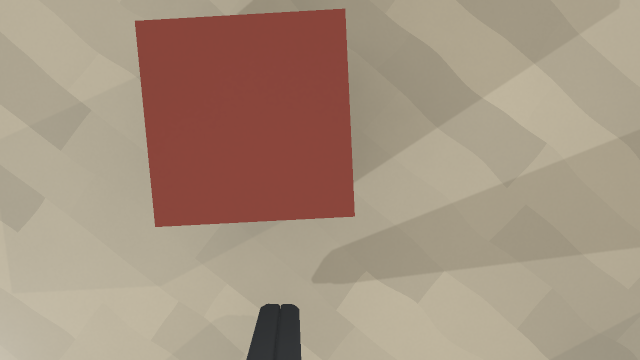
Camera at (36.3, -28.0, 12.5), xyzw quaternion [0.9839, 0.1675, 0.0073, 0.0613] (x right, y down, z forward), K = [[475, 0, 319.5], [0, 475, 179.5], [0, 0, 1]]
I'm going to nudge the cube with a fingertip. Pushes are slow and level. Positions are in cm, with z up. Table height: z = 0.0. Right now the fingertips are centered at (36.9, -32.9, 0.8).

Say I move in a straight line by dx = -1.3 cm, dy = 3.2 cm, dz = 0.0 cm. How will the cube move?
It slides along with almost no turn.
